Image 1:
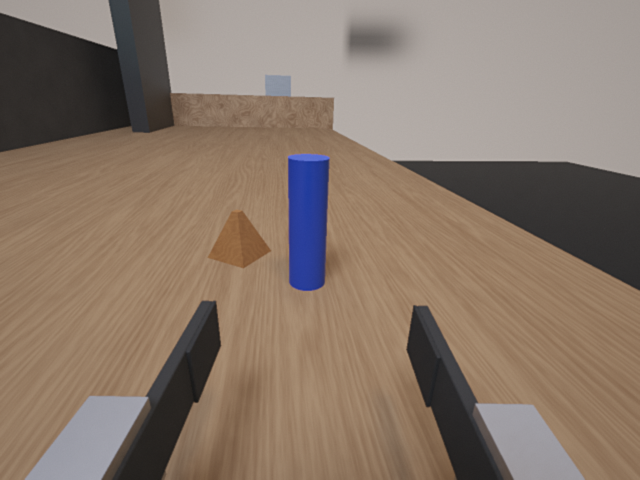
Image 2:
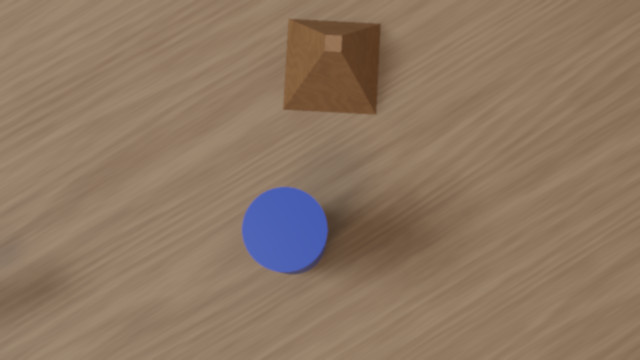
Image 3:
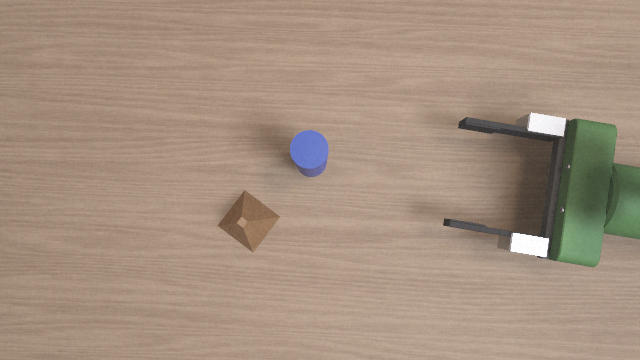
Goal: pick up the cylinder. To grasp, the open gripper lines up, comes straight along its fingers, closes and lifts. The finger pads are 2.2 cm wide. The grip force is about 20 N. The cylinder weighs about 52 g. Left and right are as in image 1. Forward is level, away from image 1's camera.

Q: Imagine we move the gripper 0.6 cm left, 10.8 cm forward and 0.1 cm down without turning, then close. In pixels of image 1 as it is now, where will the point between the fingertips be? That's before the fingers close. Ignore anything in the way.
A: (308, 229)

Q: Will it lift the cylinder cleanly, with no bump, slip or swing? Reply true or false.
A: false

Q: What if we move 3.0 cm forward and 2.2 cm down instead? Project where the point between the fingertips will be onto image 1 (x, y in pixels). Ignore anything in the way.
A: (314, 324)

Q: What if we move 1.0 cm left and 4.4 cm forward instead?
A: (295, 272)

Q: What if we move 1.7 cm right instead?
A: (357, 326)

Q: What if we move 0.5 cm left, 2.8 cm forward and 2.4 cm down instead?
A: (303, 330)

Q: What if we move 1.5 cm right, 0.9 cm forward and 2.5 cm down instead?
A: (347, 358)

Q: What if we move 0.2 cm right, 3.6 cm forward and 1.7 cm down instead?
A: (317, 308)

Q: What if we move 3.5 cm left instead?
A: (226, 323)
